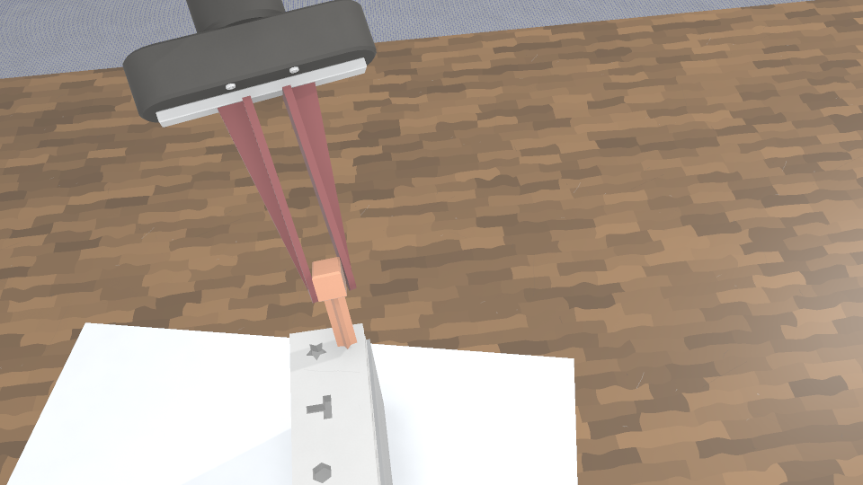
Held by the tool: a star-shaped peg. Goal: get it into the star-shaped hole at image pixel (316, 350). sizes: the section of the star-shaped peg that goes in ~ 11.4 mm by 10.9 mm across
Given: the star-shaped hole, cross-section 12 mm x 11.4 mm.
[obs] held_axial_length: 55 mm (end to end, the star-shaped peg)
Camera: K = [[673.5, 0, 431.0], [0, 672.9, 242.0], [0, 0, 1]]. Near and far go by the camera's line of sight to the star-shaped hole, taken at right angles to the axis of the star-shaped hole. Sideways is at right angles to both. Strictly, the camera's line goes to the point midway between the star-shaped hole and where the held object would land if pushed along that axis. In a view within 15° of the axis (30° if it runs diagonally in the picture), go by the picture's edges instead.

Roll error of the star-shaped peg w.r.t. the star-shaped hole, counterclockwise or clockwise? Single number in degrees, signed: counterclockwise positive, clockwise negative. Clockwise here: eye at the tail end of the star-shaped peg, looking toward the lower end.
2
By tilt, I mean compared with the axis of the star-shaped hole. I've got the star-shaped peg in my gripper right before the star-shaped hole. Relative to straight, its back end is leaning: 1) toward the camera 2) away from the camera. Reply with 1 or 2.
2
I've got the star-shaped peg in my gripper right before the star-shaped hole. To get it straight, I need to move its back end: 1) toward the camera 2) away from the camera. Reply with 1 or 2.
1
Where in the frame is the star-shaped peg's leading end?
x=347, y=342
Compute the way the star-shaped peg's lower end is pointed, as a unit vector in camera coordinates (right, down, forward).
[0.14, 0.81, 0.57]
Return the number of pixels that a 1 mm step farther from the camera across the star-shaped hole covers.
1.5
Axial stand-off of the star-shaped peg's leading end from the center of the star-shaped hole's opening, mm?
2 mm
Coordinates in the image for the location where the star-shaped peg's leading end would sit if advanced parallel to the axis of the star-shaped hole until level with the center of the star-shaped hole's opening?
x=347, y=343
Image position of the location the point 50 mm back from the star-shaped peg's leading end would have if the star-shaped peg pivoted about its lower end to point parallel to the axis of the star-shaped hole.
x=334, y=294
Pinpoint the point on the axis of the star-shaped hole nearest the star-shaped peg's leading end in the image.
x=315, y=349
